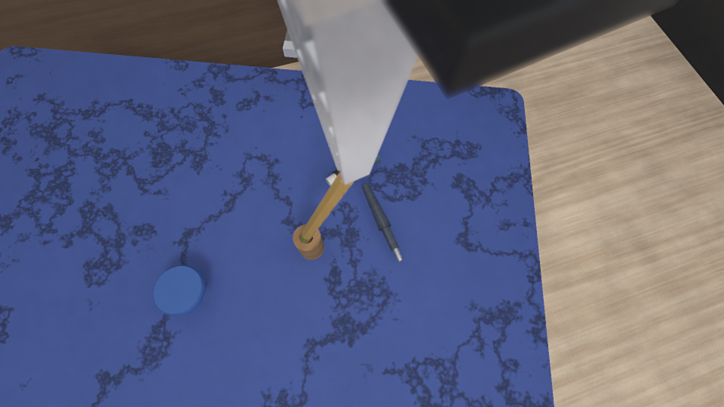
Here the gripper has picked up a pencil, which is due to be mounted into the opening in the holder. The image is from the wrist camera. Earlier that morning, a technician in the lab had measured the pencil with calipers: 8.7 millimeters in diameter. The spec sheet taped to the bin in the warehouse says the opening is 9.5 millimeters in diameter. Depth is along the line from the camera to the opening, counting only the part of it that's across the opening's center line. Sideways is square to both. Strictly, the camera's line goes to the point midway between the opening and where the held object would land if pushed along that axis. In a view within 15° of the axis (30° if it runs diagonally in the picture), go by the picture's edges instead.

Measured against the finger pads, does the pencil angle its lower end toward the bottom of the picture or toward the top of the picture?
Up
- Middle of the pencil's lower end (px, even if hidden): [304, 238]
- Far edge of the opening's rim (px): [304, 232]
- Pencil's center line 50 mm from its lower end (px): [318, 217]
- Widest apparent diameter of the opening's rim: 13 px
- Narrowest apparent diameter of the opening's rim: 12 px
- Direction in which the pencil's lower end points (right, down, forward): [-0.33, 0.35, 0.88]
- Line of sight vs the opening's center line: 17°
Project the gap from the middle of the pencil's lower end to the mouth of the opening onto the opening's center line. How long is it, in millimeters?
Hard to tell from this far: about 0 to 11 mm. A closer look would settle it.
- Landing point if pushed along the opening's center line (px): [305, 239]
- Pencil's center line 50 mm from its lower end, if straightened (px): [293, 217]
